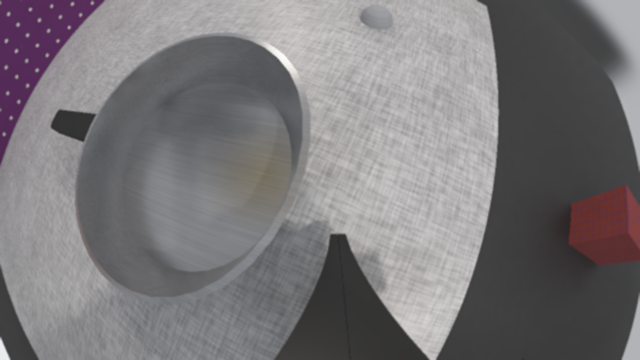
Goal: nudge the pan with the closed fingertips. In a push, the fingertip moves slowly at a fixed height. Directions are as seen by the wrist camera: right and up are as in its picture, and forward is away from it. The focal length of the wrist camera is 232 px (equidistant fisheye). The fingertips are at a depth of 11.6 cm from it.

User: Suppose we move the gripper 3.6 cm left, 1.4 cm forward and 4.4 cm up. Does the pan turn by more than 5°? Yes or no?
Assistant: Yes

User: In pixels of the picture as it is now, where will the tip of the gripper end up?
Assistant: (271, 152)
